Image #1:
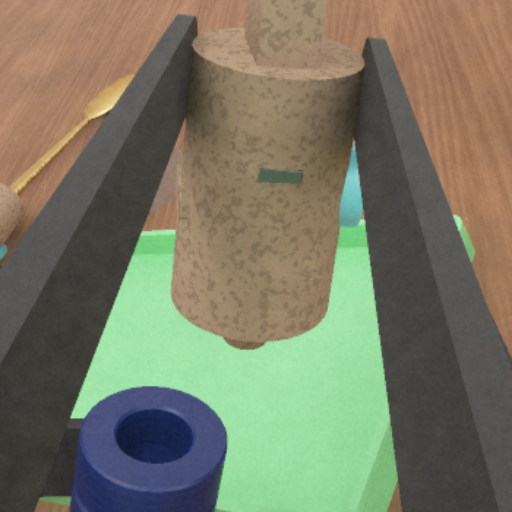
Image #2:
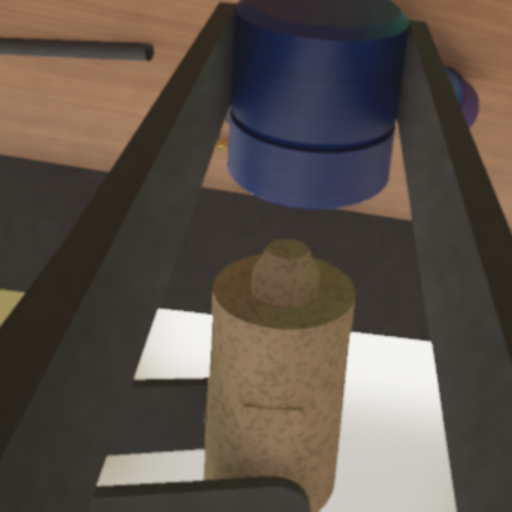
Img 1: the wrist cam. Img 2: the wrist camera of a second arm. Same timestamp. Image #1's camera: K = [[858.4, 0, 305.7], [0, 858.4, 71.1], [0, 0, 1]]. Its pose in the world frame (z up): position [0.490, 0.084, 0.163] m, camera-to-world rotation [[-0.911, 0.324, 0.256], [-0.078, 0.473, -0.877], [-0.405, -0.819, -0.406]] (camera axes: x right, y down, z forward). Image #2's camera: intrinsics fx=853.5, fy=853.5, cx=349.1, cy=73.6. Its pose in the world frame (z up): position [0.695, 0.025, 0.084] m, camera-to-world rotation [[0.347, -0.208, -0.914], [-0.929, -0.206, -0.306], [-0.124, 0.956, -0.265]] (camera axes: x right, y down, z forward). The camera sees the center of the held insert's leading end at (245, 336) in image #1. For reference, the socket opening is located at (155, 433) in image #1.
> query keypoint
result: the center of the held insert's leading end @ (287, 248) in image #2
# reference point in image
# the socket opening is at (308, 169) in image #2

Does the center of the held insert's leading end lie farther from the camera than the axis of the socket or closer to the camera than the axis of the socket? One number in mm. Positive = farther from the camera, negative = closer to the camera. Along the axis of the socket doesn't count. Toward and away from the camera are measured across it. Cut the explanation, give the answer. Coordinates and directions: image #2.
12
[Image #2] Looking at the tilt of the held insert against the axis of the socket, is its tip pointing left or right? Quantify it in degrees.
0.4 degrees left
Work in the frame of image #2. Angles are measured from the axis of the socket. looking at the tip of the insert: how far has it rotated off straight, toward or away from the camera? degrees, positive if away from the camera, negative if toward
+3.6°
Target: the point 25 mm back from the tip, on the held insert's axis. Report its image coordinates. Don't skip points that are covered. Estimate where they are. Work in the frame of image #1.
(261, 196)
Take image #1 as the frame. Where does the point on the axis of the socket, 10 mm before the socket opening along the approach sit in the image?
(163, 383)
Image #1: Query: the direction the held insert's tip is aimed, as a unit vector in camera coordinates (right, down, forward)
[-0.12, 0.95, 0.30]
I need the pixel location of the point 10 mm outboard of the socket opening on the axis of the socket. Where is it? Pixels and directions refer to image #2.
(303, 226)
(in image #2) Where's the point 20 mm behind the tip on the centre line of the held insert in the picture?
(280, 347)
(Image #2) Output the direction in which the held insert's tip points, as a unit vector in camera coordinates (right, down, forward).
[0.09, -0.95, -0.29]
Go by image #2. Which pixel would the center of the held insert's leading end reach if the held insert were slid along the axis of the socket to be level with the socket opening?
(297, 136)
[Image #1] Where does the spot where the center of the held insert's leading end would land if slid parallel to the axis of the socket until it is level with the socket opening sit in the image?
(224, 444)
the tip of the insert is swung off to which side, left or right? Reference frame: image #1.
right
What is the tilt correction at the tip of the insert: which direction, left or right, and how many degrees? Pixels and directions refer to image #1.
Left, 3.6°
